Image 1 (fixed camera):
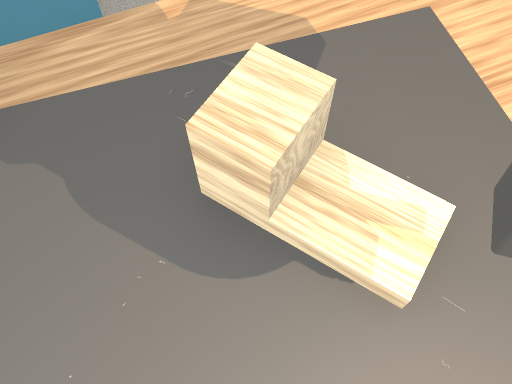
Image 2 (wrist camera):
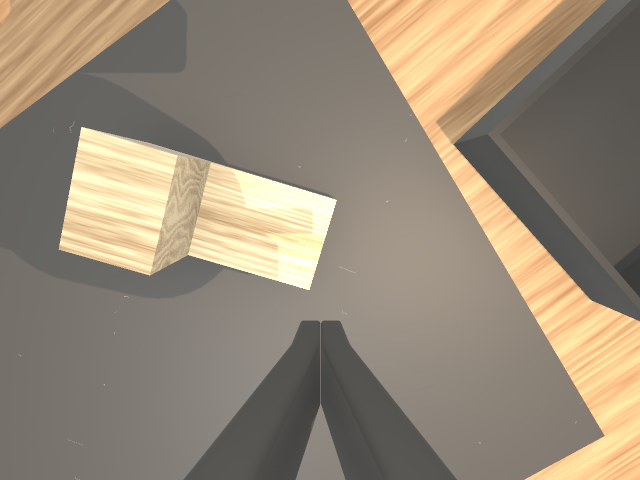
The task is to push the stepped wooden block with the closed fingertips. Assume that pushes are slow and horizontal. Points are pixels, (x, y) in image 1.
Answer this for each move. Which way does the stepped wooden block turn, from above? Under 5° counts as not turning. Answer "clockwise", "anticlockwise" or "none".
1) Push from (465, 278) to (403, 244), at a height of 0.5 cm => none
